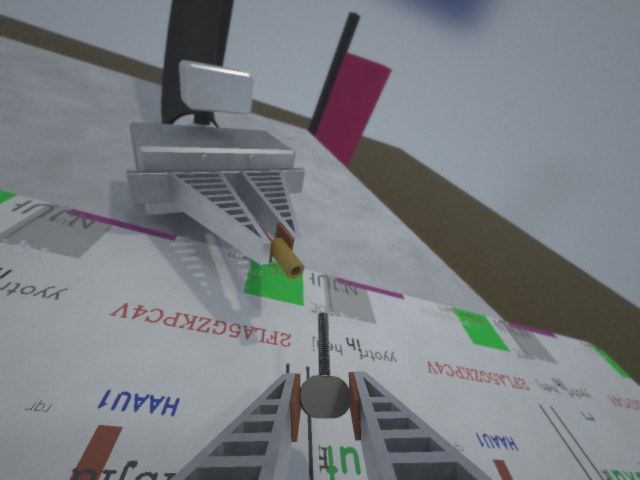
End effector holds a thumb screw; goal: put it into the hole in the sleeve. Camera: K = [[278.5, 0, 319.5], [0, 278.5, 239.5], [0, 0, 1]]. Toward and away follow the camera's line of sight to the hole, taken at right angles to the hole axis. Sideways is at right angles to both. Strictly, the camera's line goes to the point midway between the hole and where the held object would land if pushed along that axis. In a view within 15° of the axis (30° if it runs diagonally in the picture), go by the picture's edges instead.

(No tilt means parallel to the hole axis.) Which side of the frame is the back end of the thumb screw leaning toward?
Left
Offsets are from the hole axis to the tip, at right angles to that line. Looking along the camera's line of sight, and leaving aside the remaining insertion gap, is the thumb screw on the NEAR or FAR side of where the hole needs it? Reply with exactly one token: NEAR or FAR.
FAR
